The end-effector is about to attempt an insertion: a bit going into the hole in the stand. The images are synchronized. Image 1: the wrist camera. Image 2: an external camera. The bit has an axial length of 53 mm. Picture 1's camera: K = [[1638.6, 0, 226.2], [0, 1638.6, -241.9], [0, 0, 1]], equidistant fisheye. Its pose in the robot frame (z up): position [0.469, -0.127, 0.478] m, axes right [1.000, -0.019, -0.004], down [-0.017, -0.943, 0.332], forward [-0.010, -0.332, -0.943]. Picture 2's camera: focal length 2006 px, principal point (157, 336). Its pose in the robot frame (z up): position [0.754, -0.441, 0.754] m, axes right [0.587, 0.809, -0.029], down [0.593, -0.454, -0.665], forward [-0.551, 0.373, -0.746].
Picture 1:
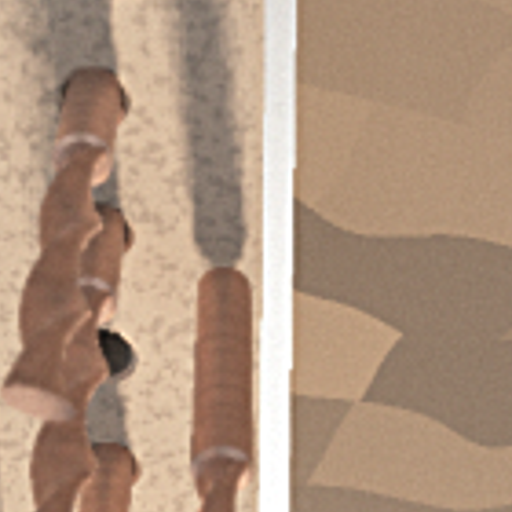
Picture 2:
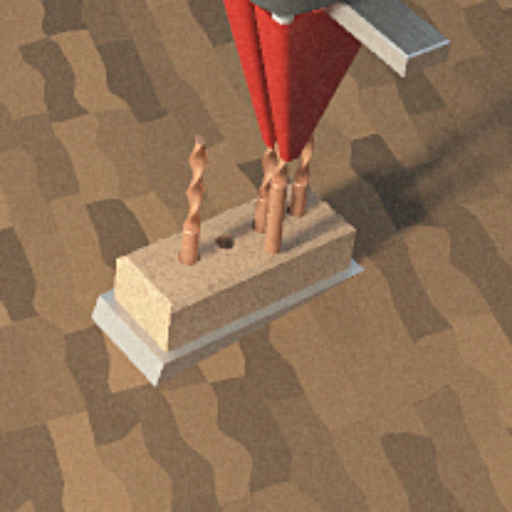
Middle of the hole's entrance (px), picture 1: (103, 356)
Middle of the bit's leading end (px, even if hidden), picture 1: (224, 286)
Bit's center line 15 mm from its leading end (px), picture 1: (222, 397)
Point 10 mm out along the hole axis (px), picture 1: (94, 426)
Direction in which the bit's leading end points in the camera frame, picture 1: [0.01, -0.25, 0.97]
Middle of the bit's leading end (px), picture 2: (272, 250)
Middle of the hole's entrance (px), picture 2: (225, 241)
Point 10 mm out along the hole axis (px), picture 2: (228, 213)
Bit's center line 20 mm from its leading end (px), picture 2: (278, 192)
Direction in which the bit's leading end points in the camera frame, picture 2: [-0.04, 0.70, 0.71]
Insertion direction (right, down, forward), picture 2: [-0.05, 0.71, 0.71]
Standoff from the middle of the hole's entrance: 1.1 mm
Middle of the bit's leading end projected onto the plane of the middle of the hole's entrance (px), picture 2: (272, 253)
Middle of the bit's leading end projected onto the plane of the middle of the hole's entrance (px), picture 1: (224, 278)
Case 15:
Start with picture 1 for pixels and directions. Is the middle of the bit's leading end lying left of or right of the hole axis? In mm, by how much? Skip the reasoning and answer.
9.4 mm right
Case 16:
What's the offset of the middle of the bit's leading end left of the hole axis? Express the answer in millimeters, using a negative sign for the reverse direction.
-9.4
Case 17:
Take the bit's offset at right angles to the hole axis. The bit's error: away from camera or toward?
Toward the camera.
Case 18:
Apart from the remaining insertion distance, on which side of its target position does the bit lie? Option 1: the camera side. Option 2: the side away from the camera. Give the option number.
1
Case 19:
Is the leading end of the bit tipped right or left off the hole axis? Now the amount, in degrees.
0°
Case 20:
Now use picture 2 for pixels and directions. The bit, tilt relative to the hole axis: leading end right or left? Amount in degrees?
1° right
